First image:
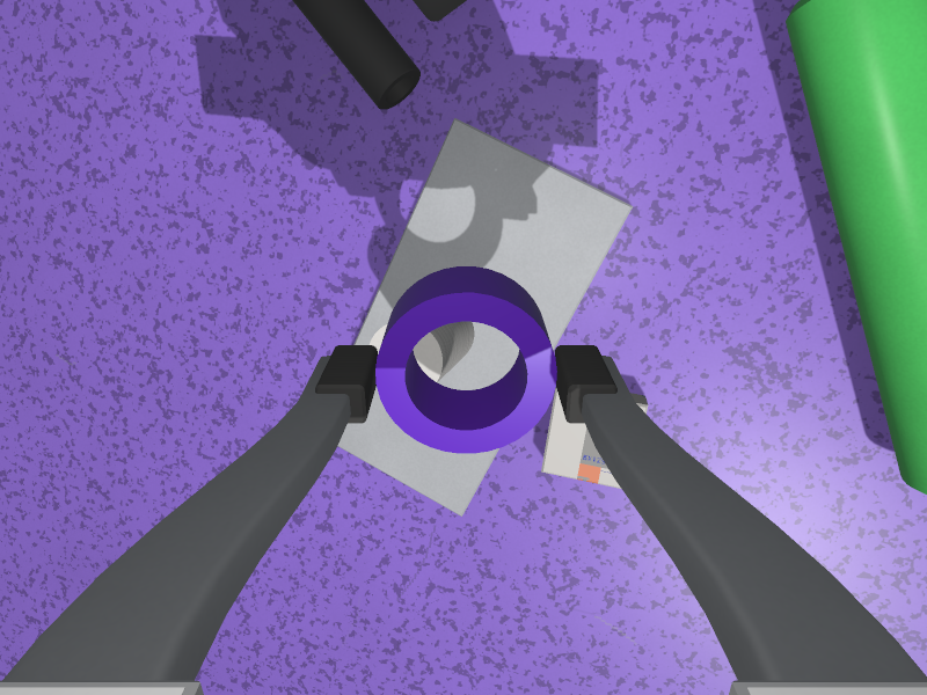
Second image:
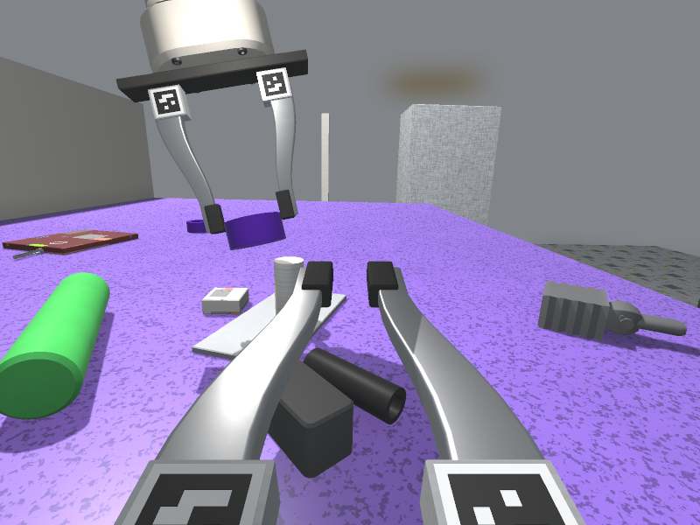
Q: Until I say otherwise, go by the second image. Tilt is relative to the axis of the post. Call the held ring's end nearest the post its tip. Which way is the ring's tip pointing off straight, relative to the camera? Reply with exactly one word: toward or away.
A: toward
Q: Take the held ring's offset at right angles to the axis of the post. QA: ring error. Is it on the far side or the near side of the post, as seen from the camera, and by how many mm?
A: Near side, 6.2 mm
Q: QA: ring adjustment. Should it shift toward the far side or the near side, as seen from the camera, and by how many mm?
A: Far side, 6.2 mm
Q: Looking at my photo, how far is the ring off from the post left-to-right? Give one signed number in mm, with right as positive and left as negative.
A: -17.6 mm
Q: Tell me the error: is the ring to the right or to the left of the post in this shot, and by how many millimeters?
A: To the left, 17.6 millimeters
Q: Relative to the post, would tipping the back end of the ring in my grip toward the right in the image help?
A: Yes
